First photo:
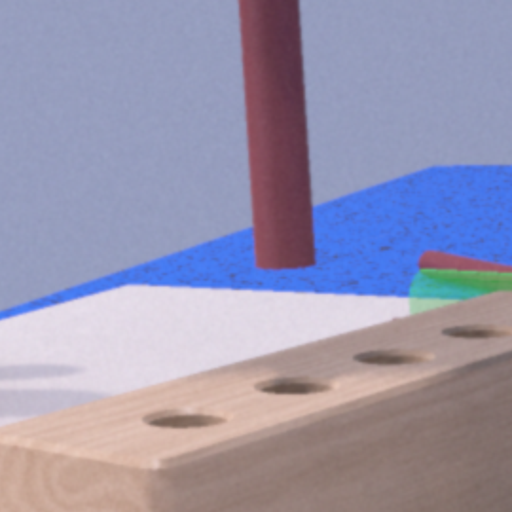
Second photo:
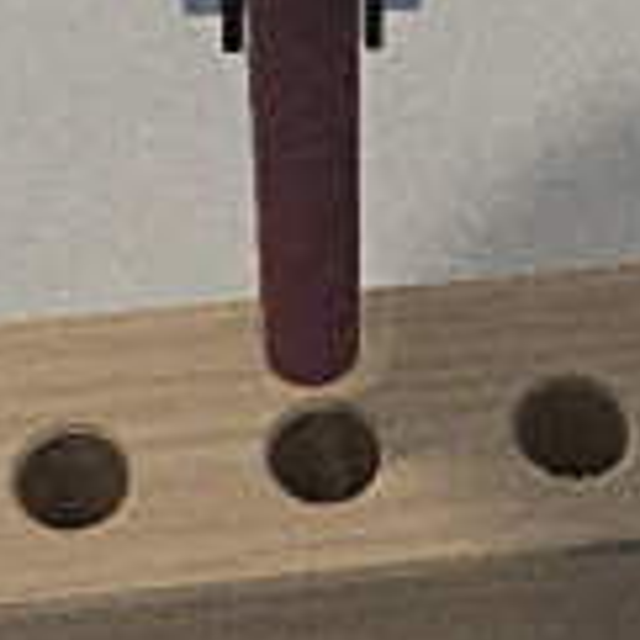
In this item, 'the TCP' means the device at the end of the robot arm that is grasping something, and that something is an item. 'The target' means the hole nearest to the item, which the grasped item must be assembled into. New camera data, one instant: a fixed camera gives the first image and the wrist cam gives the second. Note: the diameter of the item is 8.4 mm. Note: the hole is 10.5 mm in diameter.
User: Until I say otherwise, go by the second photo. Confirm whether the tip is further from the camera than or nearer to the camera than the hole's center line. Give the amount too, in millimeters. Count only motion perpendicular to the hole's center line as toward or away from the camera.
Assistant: 0.3 mm nearer
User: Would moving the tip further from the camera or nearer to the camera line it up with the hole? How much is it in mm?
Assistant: 0.3 mm further
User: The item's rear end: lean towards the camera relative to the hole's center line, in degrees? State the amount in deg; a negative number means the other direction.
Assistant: 0
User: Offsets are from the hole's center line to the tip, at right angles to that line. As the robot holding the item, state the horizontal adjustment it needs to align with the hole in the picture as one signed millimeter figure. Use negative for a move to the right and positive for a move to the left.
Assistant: -1.0 mm
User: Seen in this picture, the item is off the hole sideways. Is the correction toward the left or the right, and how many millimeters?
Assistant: Toward the right, 1.0 mm
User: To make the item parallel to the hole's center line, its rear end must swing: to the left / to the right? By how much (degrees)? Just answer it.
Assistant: 0 degrees
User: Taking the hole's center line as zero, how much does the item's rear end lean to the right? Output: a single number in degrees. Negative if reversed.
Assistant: 0
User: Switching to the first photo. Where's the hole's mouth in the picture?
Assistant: [296, 385]
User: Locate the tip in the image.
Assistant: [285, 265]
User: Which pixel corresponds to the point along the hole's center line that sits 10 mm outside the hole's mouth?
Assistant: [292, 314]
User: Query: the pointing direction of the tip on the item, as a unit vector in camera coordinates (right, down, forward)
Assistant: [0.07, 1.00, 0.02]
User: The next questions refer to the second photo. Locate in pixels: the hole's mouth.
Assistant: [325, 451]
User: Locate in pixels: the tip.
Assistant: [311, 347]
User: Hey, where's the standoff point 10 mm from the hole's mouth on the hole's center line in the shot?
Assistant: [323, 391]
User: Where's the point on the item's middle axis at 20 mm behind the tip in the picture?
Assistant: [307, 201]
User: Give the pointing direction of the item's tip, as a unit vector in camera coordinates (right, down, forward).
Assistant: [0.01, 0.66, 0.75]
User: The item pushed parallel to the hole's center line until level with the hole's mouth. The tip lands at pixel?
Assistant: [314, 454]
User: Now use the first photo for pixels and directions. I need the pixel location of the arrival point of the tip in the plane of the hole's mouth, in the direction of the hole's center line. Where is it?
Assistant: [293, 386]
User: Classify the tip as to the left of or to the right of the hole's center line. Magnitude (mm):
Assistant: 0.5 mm left
